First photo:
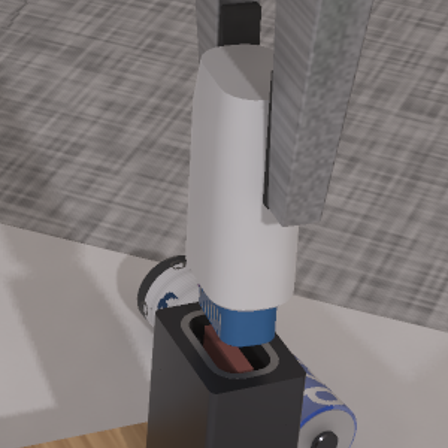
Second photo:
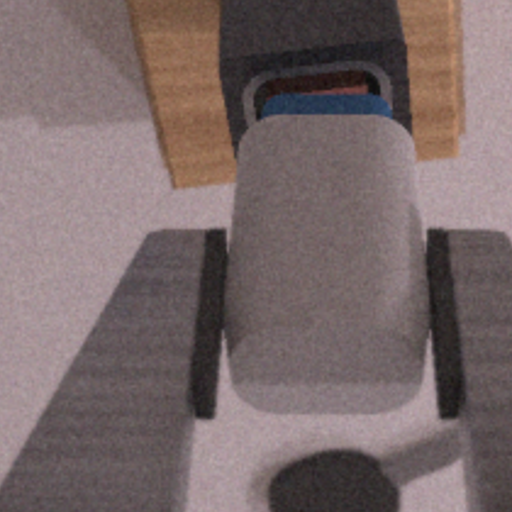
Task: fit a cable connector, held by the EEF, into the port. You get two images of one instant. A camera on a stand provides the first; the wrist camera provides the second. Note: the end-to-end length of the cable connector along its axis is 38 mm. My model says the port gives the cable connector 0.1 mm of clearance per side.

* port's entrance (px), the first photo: (229, 342)
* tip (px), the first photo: (236, 319)
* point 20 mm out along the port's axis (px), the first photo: (240, 220)
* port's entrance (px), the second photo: (318, 104)
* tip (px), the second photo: (326, 122)
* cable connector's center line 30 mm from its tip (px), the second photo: (326, 310)
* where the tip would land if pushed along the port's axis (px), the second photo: (324, 100)
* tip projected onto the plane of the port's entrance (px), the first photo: (233, 344)

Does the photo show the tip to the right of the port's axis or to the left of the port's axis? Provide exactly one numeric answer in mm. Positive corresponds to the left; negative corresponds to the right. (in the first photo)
-1

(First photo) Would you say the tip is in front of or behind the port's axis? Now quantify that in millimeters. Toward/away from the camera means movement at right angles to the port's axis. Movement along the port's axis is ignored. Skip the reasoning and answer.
in front, 1 mm

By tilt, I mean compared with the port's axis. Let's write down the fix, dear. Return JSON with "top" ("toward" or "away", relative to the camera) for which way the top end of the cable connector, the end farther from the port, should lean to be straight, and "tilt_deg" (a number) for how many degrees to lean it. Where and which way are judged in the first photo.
{"top": "toward", "tilt_deg": 3}

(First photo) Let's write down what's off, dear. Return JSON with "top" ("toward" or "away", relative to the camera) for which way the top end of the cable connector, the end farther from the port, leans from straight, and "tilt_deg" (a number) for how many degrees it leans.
{"top": "away", "tilt_deg": 3}

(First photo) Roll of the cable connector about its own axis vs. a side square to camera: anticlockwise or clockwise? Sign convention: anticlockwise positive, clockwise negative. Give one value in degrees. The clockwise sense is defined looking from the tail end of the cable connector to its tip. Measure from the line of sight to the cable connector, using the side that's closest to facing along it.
20

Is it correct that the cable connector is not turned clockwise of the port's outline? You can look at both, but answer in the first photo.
No

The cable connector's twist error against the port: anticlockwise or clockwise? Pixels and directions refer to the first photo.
The twist error is clockwise.

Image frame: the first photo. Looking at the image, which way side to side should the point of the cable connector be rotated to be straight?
Left

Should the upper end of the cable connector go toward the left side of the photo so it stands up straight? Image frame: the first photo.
No

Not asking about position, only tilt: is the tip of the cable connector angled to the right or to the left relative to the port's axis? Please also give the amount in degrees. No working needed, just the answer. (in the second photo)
right, 3°

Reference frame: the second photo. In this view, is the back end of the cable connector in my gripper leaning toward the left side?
Yes

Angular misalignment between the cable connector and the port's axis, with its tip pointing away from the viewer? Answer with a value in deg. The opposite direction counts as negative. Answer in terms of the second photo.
0
